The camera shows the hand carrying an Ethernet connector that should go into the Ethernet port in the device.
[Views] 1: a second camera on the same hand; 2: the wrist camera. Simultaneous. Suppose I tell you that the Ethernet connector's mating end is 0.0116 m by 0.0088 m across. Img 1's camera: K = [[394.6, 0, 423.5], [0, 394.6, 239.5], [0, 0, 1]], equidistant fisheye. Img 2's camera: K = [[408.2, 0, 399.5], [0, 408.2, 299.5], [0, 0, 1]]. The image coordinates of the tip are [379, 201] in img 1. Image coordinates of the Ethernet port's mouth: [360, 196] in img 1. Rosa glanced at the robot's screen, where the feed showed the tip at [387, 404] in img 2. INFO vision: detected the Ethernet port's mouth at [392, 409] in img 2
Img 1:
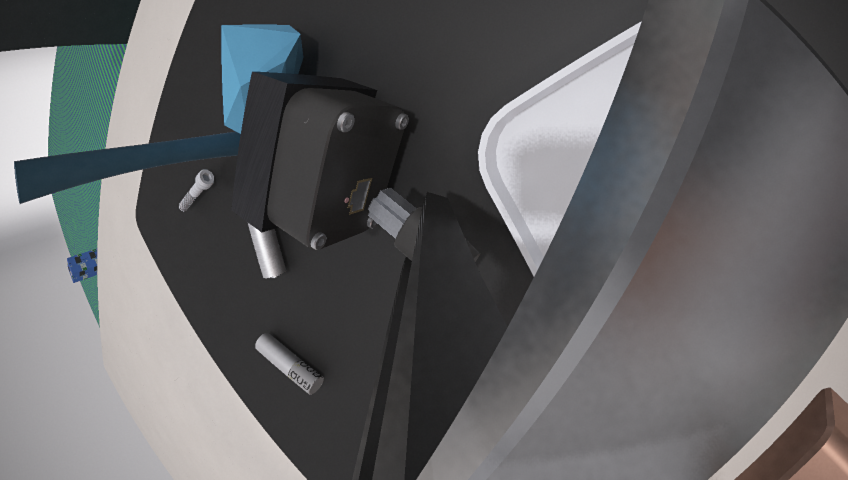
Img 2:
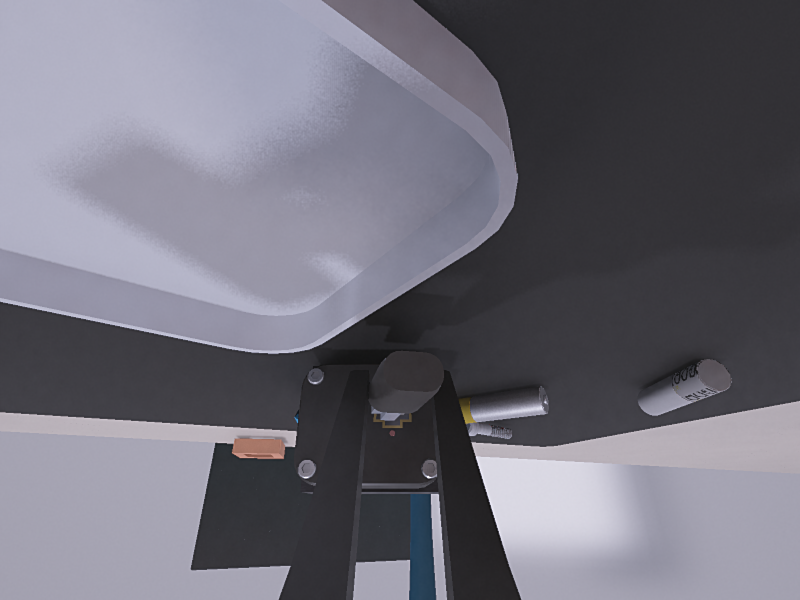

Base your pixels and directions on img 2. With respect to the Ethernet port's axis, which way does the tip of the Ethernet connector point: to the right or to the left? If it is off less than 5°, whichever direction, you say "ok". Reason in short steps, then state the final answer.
Tip at [387, 404]
30 mm back along its center line: [405, 382]
If it were straight, that would be at [384, 381]
The difference has a component of 20.6 px to the right
At about 3.37 px/mm, that's 20.6 / 3.37 = 6.1 mm
Its tail end leans asin(6.1 / 30) = 12° that way, so its tip points to the left
So: Left
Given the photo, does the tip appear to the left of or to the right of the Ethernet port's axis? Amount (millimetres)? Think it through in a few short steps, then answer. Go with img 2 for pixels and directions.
Tip at [387, 404], Ethernet port at [392, 409]
Gap along the axis ≈ 8.5 mm
Pushed straight in, it lands at [388, 410]
Its miss has a component of 4.6 px to the left
Scale that way ≈ 2.63 px/mm
Offset = 4.6 / 2.63 = 1.7 mm
So: Left, 1.7 mm
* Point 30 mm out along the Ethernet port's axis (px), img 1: [425, 231]
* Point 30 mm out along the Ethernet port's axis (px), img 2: [391, 389]
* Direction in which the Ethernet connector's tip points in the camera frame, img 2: [-0.20, 0.45, 0.87]
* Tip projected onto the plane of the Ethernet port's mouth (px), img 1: [361, 192]
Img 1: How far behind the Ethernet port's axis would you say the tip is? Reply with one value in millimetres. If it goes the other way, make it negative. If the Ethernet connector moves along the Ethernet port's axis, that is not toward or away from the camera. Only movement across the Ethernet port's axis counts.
-0.8
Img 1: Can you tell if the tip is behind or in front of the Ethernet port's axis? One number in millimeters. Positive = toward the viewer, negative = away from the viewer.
0.8
